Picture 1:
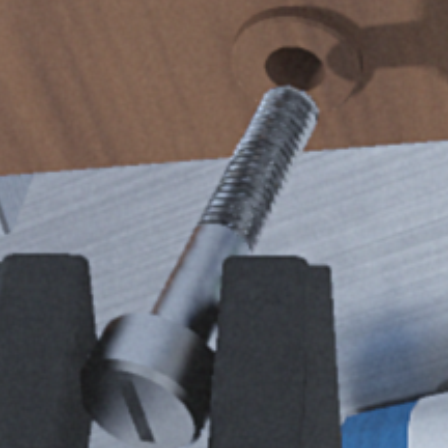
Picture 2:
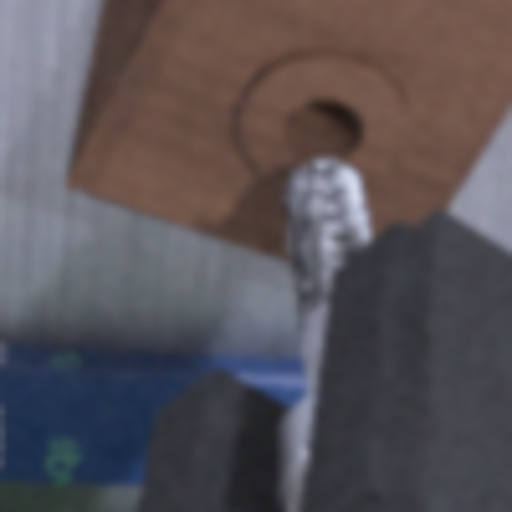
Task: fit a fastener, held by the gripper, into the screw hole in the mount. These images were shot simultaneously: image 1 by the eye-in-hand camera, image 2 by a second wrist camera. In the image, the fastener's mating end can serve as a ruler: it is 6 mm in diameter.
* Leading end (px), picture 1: (292, 106)
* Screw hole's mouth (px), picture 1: (295, 69)
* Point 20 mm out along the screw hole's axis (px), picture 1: (261, 212)
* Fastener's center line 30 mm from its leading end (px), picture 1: (174, 337)
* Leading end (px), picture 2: (322, 191)
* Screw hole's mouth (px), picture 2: (324, 131)
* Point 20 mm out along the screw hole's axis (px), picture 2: (315, 304)
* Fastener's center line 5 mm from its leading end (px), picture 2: (327, 225)
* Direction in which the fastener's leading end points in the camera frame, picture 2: [-0.22, -0.37, 0.90]
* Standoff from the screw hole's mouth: 6 mm
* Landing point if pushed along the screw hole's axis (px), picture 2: (325, 140)
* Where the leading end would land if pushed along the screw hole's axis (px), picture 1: (301, 65)

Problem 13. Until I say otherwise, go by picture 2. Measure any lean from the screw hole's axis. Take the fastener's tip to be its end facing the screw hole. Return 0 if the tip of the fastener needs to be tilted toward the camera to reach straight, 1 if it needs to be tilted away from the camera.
0

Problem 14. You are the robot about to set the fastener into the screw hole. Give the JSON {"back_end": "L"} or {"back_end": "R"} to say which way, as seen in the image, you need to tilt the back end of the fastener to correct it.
{"back_end": "L"}

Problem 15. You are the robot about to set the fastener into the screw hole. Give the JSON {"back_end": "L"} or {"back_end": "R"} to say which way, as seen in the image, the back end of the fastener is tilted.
{"back_end": "R"}

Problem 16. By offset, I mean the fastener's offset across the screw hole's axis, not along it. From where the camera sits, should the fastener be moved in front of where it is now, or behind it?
in front

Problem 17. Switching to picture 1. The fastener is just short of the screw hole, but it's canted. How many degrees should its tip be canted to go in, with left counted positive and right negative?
+10°

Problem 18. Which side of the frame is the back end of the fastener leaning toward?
Left
